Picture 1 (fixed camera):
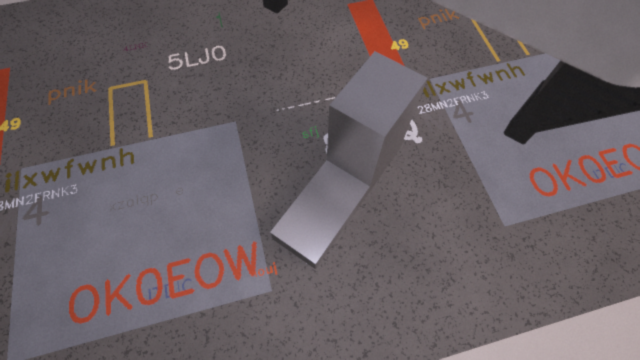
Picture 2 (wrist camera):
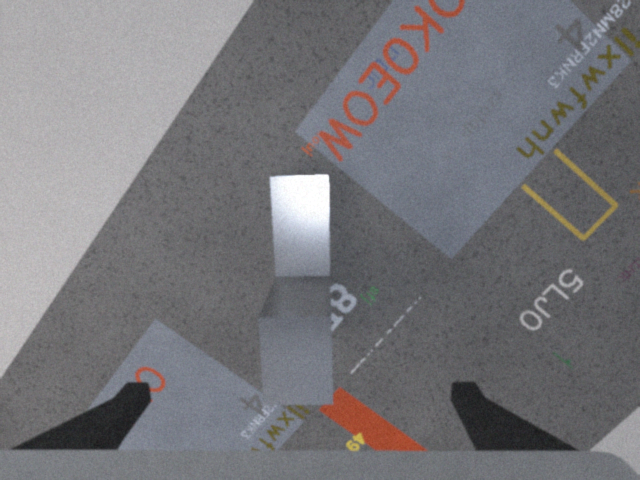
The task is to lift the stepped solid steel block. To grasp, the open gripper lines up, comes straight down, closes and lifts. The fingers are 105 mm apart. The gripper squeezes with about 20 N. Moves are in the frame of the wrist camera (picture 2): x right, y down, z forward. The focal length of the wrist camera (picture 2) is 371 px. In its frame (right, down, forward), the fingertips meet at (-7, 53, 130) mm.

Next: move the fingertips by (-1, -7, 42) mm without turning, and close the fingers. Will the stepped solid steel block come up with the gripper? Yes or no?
Yes

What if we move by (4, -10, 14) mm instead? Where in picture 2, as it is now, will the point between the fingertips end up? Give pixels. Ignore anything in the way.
(313, 350)

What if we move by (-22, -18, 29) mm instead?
(252, 322)
